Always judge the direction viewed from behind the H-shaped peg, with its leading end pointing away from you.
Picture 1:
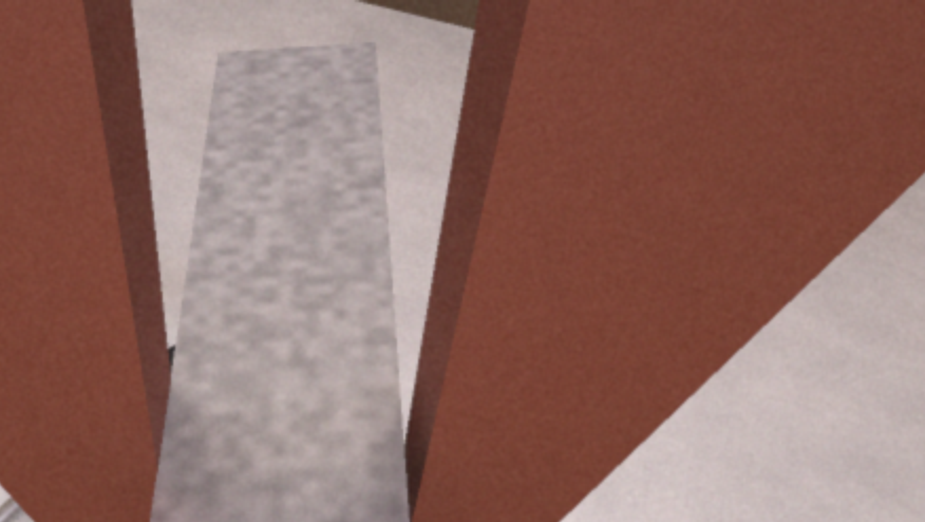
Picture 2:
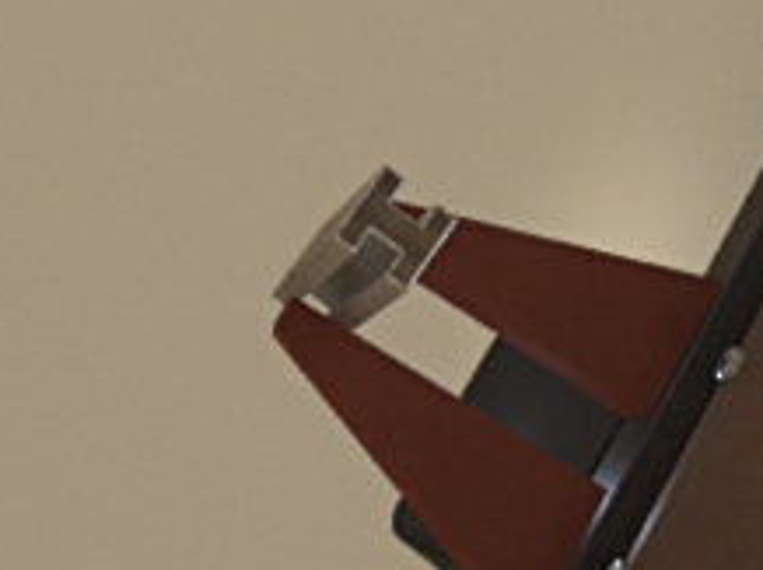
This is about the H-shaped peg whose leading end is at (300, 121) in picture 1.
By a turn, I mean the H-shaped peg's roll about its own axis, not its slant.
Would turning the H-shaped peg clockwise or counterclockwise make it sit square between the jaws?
clockwise
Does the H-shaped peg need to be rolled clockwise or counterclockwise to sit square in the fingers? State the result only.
clockwise
